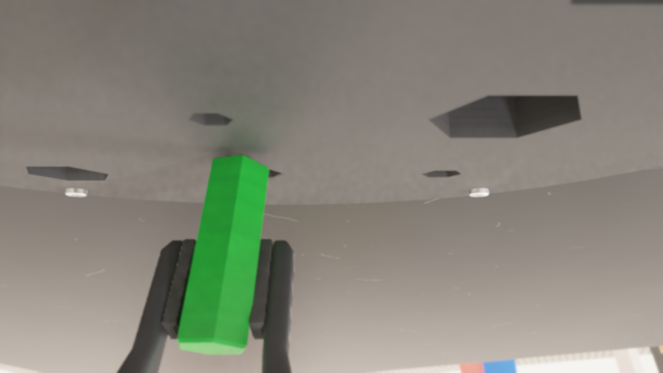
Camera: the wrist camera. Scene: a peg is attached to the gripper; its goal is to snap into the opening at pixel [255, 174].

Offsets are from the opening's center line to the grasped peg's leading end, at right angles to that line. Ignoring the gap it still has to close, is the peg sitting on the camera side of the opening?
Yes

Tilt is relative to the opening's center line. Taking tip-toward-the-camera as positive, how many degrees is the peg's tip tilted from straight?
-19 degrees

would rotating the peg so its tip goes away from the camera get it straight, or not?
no

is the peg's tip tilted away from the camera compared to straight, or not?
yes

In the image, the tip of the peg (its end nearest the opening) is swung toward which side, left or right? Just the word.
right

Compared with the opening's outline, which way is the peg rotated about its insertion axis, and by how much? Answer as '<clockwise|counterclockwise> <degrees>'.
counterclockwise 15

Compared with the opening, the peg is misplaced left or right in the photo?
Left

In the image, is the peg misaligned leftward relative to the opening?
Yes
